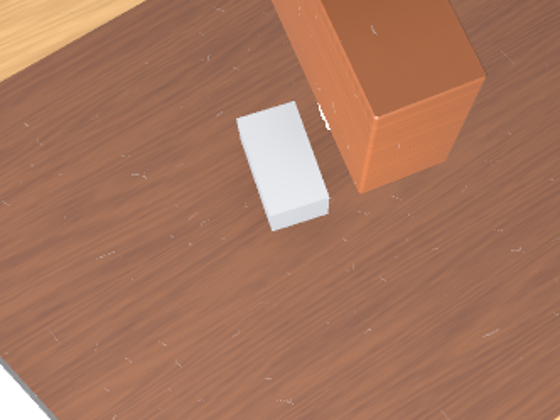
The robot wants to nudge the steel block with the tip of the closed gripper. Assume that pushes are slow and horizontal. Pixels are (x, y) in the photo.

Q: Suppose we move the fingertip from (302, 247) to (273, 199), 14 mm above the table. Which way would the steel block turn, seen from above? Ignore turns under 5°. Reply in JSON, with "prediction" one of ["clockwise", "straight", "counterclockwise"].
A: {"prediction": "clockwise"}

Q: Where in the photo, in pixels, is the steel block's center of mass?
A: (283, 167)

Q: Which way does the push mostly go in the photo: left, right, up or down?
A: up
